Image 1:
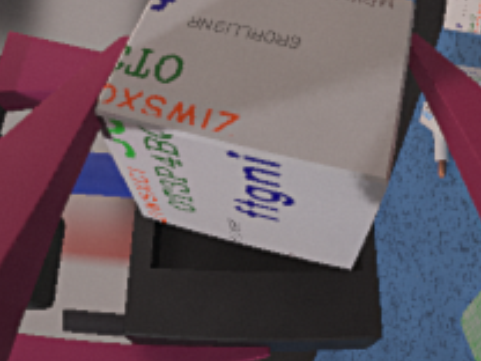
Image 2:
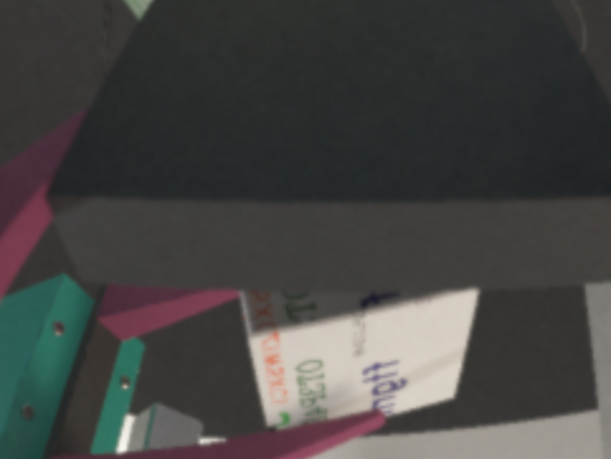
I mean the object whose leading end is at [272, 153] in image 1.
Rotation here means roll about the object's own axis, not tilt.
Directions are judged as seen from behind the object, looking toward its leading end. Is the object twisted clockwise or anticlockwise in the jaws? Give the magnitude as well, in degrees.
15° clockwise
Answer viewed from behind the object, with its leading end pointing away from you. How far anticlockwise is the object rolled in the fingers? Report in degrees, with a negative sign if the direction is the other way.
-15
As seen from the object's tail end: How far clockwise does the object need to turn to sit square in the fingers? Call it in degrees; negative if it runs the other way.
-15
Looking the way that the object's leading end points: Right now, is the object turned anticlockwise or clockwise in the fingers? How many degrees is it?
15° clockwise
